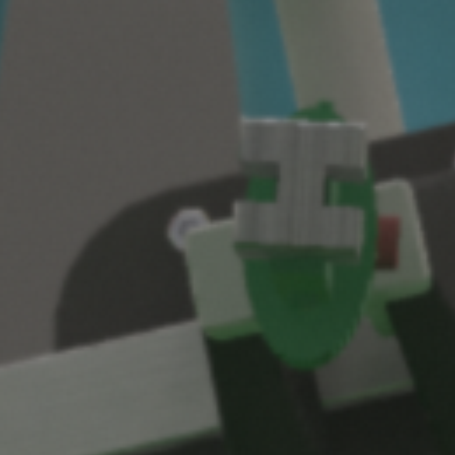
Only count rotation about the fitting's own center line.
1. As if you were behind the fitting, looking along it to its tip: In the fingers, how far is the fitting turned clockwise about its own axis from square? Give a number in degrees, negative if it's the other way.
-16
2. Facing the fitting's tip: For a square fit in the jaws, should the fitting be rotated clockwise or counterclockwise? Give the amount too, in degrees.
16° counterclockwise
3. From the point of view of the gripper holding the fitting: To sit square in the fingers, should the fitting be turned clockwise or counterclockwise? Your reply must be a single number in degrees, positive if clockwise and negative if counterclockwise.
16
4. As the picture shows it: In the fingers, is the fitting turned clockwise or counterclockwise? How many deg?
16° clockwise
